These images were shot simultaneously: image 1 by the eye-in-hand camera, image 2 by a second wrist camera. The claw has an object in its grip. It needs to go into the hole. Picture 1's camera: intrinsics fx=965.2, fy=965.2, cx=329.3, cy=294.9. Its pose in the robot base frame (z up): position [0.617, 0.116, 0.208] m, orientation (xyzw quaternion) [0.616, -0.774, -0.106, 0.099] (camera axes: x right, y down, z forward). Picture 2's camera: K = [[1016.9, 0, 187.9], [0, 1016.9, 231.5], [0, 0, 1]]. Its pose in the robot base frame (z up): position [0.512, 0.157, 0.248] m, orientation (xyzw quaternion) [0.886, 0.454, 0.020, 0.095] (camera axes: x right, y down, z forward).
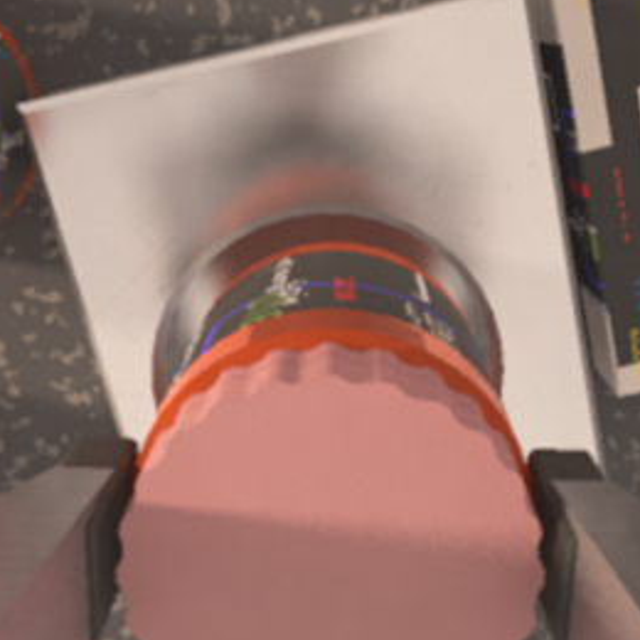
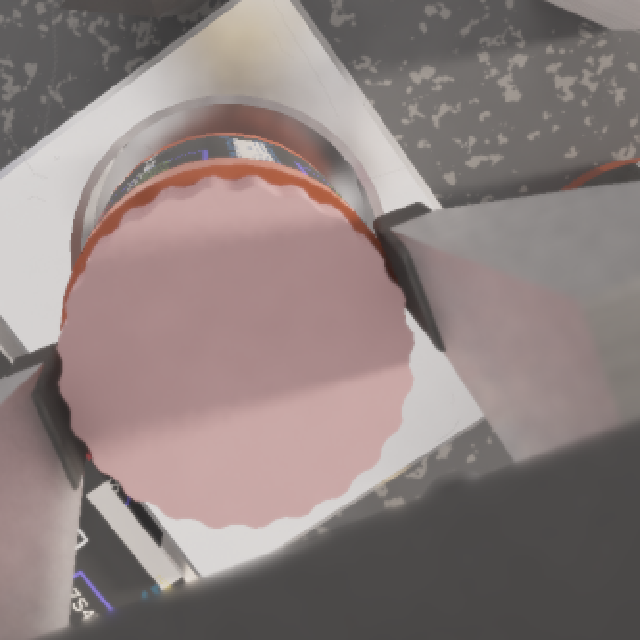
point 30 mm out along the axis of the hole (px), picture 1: (332, 445)
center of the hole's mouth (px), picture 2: (228, 255)
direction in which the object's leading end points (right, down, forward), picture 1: [0.01, -0.27, 0.96]
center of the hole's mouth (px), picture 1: (328, 378)
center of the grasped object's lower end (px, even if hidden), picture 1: (334, 381)
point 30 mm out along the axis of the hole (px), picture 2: (226, 287)
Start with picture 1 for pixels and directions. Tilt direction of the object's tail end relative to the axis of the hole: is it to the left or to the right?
left
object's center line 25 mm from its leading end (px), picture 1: (333, 434)
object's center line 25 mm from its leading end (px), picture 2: (227, 290)
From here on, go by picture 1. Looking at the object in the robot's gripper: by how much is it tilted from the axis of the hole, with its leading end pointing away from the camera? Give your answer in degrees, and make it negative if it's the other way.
1
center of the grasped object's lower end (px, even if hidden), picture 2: (223, 261)
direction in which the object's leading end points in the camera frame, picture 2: [0.01, -0.19, 0.98]
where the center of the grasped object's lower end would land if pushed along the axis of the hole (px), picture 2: (224, 259)
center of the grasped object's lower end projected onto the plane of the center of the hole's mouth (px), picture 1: (334, 376)
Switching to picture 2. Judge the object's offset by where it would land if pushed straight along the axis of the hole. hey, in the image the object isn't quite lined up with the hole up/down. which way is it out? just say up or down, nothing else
down
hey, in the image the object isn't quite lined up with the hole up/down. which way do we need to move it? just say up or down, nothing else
up
